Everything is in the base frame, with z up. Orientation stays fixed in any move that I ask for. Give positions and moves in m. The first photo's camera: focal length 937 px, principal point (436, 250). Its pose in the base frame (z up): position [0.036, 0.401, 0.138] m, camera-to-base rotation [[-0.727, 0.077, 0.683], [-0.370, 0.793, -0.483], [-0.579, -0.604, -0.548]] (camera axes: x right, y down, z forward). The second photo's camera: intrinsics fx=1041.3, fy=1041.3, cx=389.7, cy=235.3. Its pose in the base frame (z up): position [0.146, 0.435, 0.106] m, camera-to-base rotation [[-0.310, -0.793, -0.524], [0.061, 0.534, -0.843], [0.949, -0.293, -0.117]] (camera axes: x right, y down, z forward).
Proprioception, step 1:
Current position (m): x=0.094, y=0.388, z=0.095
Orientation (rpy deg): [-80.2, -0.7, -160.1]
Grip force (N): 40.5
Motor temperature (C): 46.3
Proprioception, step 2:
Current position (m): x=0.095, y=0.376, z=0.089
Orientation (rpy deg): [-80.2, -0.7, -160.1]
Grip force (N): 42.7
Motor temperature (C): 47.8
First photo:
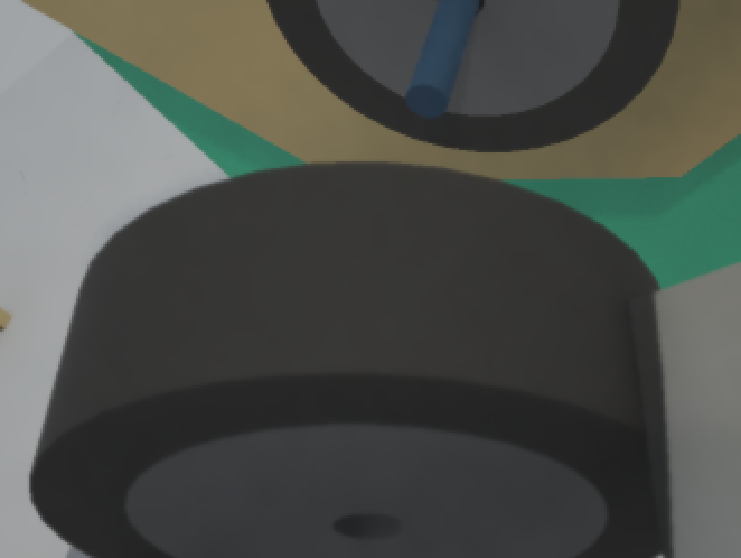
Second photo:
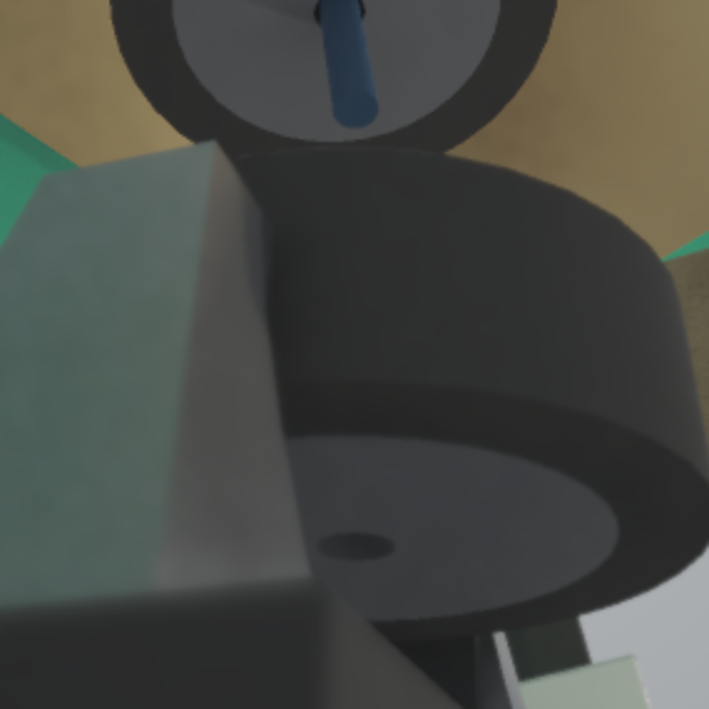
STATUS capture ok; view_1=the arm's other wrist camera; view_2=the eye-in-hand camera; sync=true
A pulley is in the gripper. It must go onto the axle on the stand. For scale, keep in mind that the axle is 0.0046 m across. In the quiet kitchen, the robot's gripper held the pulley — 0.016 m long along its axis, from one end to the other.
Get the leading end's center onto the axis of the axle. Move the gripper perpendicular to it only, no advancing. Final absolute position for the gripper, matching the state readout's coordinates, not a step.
x=0.095, y=0.376, z=0.092
